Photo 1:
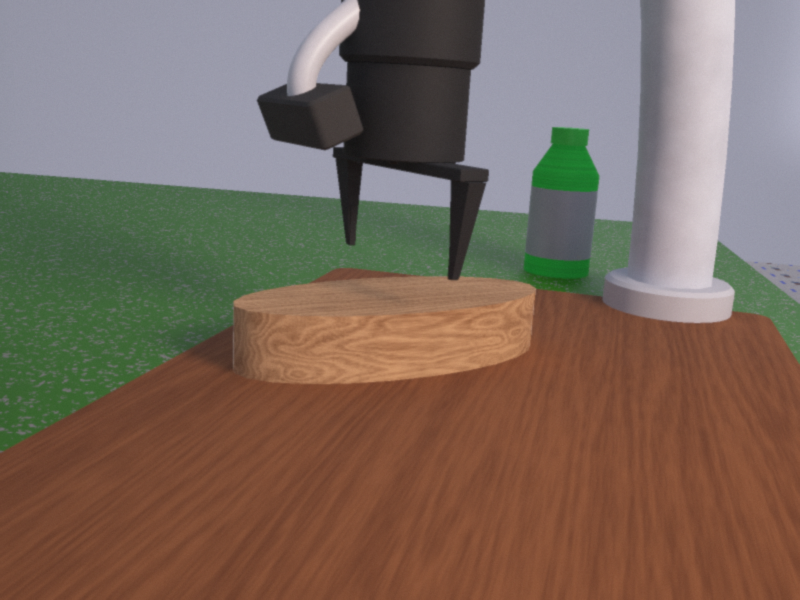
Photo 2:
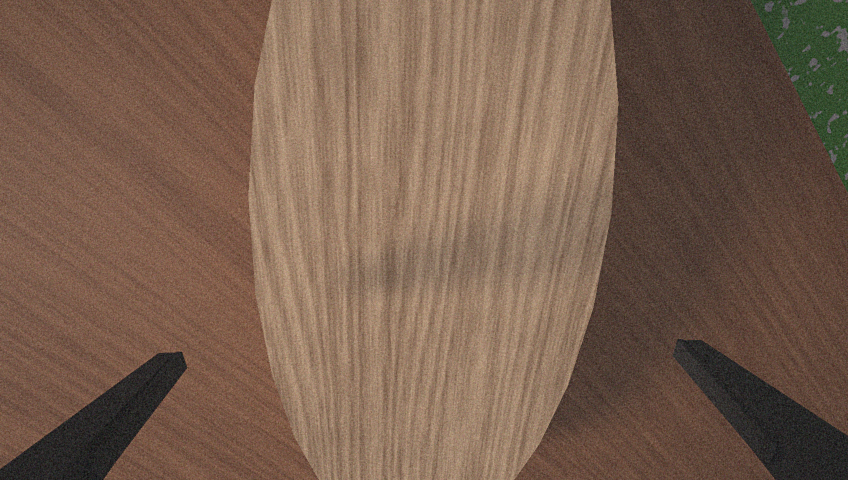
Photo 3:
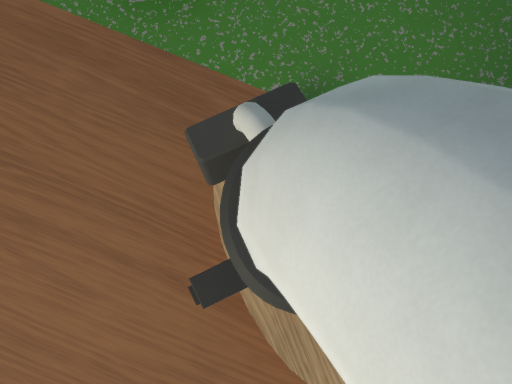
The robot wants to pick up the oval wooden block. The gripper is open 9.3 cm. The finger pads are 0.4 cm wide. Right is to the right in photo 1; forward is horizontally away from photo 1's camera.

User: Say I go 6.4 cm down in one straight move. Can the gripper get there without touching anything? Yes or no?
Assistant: No
